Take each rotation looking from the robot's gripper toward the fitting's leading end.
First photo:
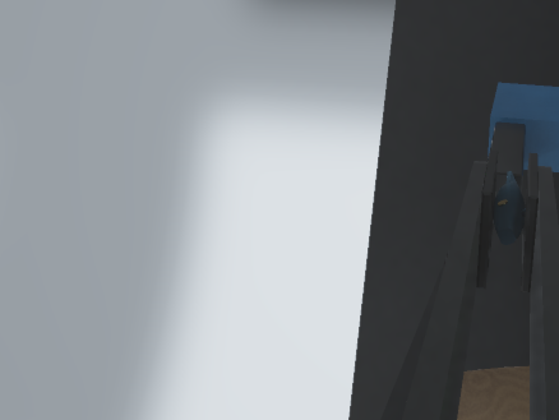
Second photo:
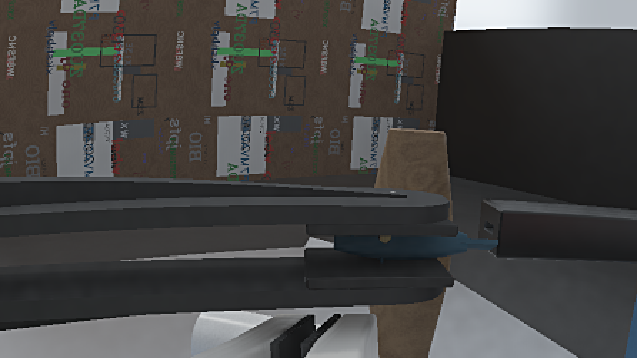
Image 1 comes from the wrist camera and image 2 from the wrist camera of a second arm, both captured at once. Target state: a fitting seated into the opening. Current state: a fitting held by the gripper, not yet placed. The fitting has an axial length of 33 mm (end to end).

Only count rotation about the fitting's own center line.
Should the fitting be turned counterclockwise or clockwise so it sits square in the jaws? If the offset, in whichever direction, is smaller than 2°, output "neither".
clockwise
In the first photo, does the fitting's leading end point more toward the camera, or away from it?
away
